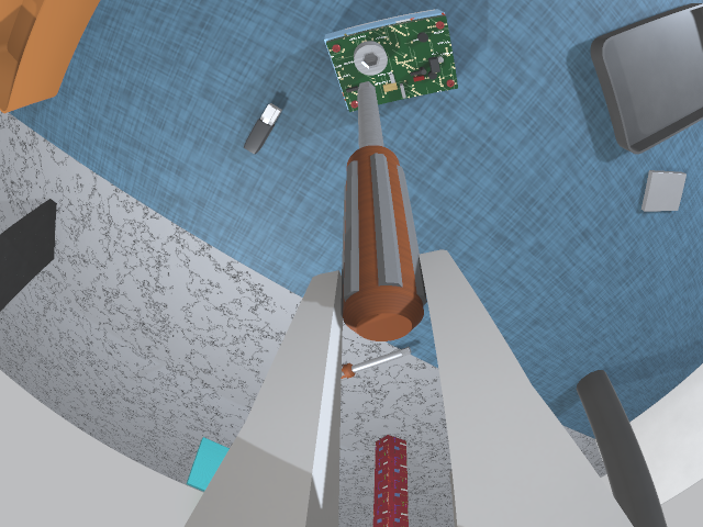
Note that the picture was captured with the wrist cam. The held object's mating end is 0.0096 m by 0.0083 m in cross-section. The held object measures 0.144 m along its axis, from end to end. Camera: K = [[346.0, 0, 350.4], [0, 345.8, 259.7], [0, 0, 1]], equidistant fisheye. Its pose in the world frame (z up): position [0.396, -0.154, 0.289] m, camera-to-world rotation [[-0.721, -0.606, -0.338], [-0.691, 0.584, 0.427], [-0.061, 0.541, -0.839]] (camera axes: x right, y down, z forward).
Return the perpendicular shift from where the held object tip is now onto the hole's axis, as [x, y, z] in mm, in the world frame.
[-0.4, -7.2, 1.0]
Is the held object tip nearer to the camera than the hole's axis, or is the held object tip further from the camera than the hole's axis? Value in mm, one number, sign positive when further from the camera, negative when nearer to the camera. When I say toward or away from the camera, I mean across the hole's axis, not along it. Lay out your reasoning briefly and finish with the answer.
Tip at [366, 88], hole at [370, 60]
Gap along the axis ≈ 43.1 mm
Pushed straight in, it lands at [362, 67]
Its miss has a component of 5.5 px further from the camera
Scale that way ≈ 1.42 px/mm
Offset = 5.5 / 1.42 = 3.9 mm
Answer: +3.9
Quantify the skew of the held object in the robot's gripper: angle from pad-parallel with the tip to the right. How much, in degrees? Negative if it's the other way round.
+1
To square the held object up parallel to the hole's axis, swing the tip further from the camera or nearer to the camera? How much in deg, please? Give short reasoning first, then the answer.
Tip at [366, 88]
50 mm back along its center line: [369, 128]
If it were straight, that would be at [372, 128]
The difference has a component of 0.1 px further from the camera
At about 2.09 px/mm, that's 0.1 / 2.09 = 0.0 mm
Its back end leans asin(0.0 / 50) = 0° that way
Answer: 0 deg
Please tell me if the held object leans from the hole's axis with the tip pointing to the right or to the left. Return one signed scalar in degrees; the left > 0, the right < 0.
-1
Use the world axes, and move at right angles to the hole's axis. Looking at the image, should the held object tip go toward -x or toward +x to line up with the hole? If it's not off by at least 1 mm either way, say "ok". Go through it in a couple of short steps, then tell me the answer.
Move to the right ≈ 6.2 mm, along [-0.56, -0.83, -0.02]
Move further from the camera ≈ -3.9 mm, along [-0.79, 0.54, -0.27]
x: 6.2 × -0.56 + -3.9 × -0.79 = -0.4 mm
Answer: ok
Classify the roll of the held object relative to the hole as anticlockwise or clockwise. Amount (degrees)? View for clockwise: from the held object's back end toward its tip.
0 deg
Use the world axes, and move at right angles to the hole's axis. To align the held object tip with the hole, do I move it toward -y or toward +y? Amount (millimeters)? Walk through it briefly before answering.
Move to the right ≈ 6.2 mm, along [-0.56, -0.83, -0.02]
Move further from the camera ≈ -3.9 mm, along [-0.79, 0.54, -0.27]
y: 6.2 × -0.83 + -3.9 × 0.54 = -7.3 mm
Answer: -y, 7.3 mm
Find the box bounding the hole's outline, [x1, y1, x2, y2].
[363, 53, 378, 66]
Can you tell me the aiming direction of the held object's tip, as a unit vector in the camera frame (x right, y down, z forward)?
[0.01, -0.75, 0.66]
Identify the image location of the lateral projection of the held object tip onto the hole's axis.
[376, 80]
